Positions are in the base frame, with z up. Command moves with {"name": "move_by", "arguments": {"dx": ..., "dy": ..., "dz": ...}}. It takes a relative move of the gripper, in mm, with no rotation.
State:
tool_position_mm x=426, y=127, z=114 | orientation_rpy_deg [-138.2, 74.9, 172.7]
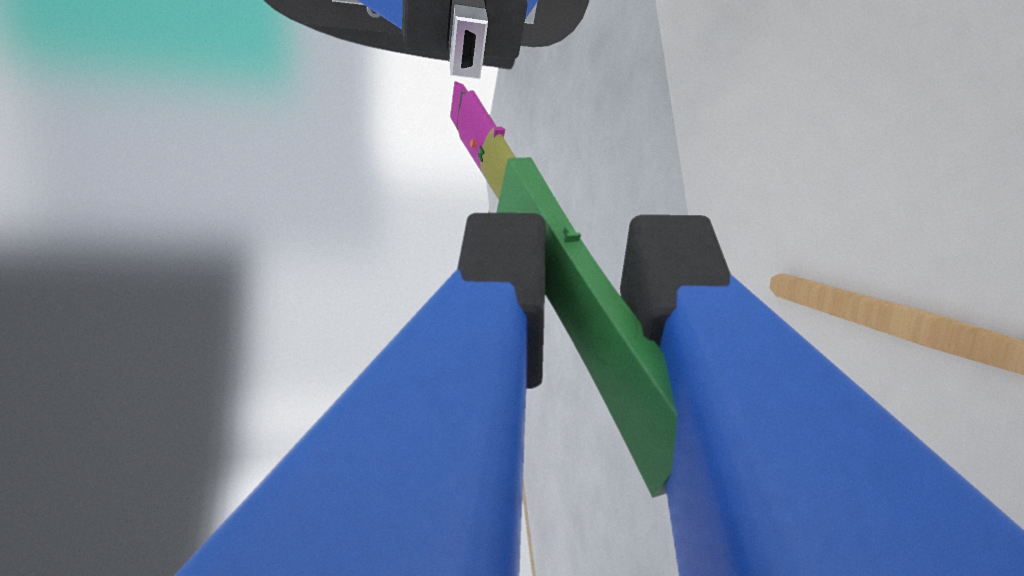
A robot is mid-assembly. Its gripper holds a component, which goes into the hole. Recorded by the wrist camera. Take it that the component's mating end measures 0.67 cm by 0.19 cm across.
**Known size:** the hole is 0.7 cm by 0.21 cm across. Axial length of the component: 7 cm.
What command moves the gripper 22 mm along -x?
{"name": "move_by", "arguments": {"dx": -22, "dy": 0, "dz": 0}}
